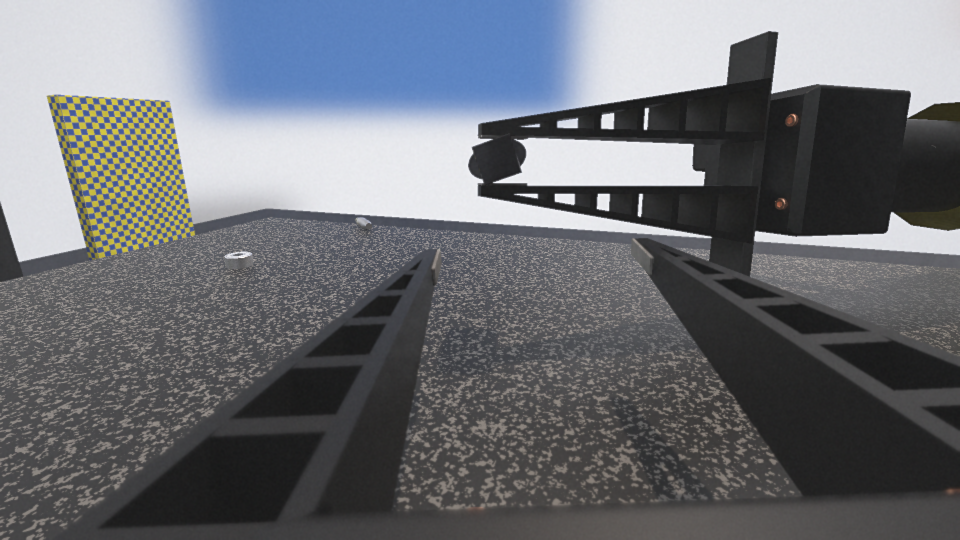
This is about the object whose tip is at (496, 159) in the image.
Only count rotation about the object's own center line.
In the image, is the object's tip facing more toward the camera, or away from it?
Toward
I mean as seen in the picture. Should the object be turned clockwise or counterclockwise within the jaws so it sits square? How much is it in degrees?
Clockwise, 19.1°
